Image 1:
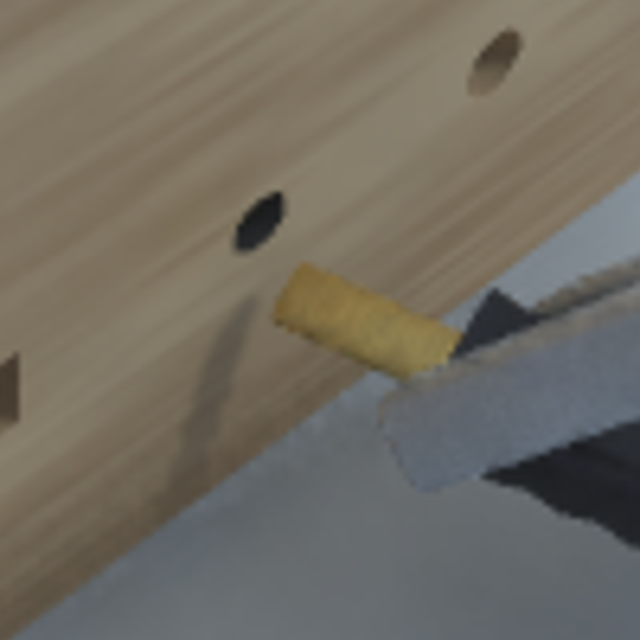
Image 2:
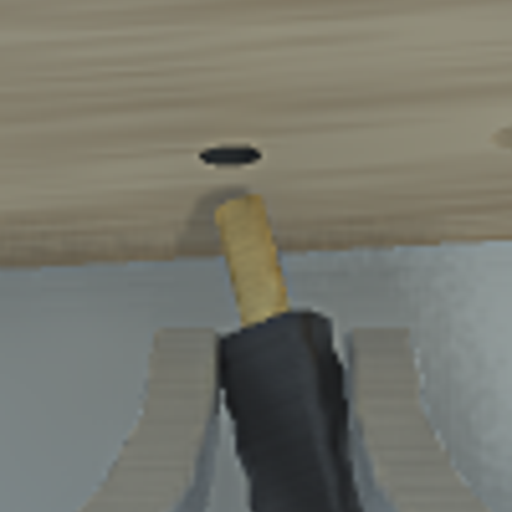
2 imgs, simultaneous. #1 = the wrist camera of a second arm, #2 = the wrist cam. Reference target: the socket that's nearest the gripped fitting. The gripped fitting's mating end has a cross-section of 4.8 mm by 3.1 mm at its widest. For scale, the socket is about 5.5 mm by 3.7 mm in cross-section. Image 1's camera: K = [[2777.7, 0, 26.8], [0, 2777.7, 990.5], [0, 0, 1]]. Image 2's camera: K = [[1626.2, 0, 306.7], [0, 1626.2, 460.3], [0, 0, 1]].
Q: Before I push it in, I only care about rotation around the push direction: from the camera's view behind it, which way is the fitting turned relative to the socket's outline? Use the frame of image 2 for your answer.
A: Counterclockwise
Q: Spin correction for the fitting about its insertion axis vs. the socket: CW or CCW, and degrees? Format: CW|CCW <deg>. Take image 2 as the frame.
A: CW 20
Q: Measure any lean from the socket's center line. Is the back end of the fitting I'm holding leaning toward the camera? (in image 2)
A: No.
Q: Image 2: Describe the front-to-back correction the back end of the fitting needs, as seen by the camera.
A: Leaning toward the camera
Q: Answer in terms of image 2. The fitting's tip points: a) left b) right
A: a
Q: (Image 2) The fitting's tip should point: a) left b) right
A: b
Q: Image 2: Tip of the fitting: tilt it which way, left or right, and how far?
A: 13° to the right
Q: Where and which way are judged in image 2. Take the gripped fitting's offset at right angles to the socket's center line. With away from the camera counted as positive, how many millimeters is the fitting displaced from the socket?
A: 3.9 mm
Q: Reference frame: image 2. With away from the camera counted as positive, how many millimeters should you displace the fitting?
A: -3.9 mm
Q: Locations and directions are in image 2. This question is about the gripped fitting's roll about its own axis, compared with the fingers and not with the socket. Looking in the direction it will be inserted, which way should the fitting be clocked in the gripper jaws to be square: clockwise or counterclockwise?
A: Clockwise
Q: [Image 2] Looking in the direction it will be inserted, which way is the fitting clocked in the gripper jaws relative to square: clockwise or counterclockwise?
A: Counterclockwise
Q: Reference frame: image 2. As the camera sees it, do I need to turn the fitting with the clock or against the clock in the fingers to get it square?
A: with
